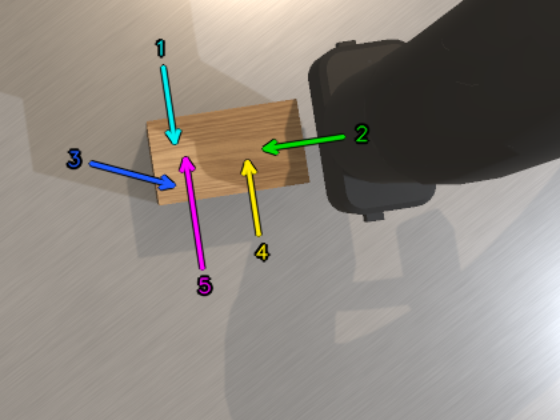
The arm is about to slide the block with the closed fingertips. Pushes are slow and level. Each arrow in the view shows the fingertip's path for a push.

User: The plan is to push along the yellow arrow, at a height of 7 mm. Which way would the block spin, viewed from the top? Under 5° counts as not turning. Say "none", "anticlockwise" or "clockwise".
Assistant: anticlockwise
